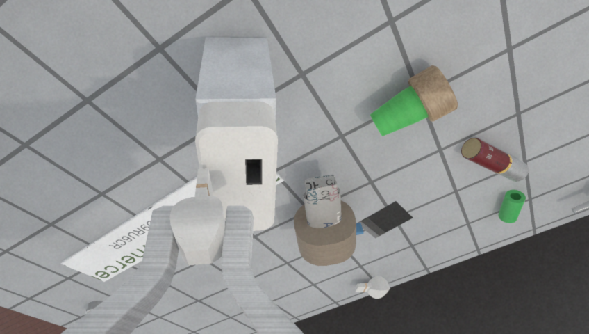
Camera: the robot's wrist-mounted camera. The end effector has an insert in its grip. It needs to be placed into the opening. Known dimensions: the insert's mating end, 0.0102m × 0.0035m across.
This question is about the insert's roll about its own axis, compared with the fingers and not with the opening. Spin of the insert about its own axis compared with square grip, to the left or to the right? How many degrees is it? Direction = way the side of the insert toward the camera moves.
1° right
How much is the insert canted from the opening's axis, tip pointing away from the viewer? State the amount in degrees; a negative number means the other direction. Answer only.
0
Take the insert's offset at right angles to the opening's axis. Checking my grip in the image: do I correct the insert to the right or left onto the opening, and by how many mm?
Right, 17 mm
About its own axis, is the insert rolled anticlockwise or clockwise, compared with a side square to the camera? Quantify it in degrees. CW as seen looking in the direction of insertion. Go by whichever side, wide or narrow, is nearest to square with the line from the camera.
12° anticlockwise
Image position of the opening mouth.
(253, 172)
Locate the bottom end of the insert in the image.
(205, 178)
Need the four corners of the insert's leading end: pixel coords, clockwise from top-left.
(198, 168), (208, 168), (212, 188), (202, 188)
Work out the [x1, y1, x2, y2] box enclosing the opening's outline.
[246, 159, 260, 184]
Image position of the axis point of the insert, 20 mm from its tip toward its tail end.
(201, 224)
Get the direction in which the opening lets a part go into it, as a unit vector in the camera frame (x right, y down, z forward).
[-0.11, -0.68, 0.72]
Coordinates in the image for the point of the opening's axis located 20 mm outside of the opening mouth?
(256, 215)
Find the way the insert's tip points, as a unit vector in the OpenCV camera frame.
[-0.11, -0.68, 0.72]
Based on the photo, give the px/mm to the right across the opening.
2.8
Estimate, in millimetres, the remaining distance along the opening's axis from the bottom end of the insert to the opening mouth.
2 mm
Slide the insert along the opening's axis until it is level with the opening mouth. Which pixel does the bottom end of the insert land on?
(205, 175)
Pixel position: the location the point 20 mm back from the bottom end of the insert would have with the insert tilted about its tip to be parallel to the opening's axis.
(201, 224)
